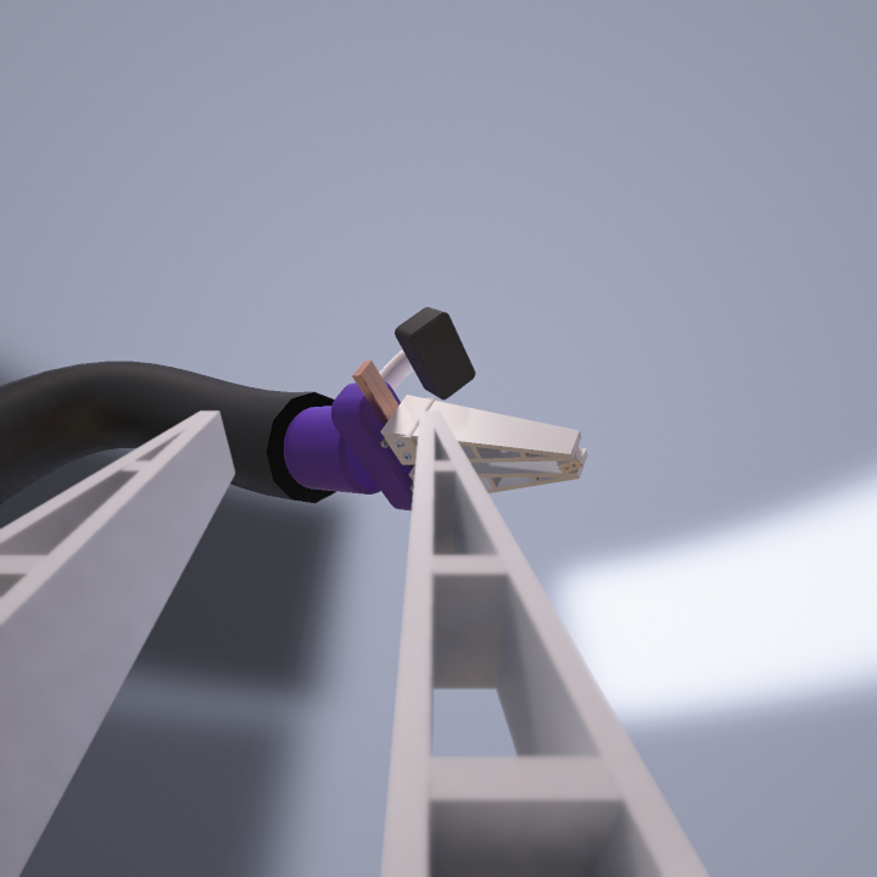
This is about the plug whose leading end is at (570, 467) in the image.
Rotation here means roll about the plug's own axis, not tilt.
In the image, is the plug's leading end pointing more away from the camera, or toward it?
Toward

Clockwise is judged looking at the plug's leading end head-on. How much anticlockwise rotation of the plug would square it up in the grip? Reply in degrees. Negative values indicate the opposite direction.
-13

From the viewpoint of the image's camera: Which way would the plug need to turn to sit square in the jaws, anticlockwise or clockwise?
Clockwise
